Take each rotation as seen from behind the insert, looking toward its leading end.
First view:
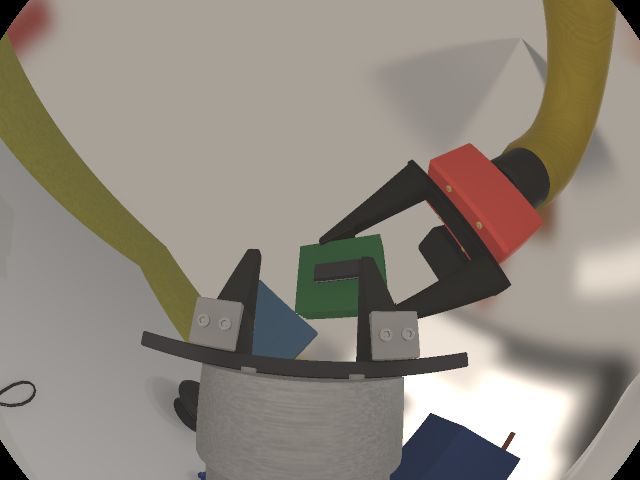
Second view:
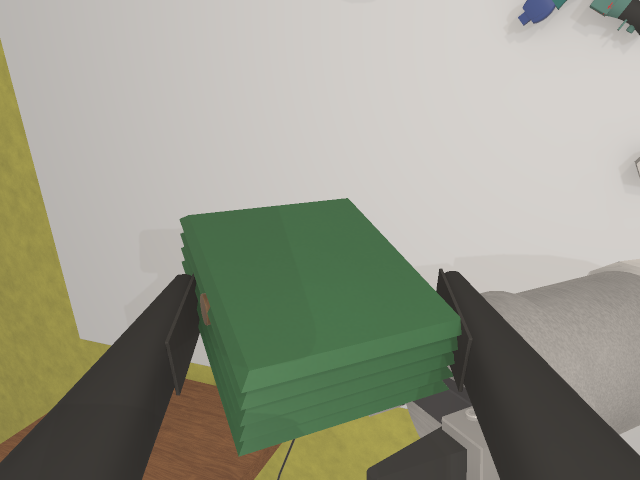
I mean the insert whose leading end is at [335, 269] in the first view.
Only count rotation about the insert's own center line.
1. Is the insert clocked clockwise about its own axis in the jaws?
No

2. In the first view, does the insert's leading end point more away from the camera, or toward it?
Toward
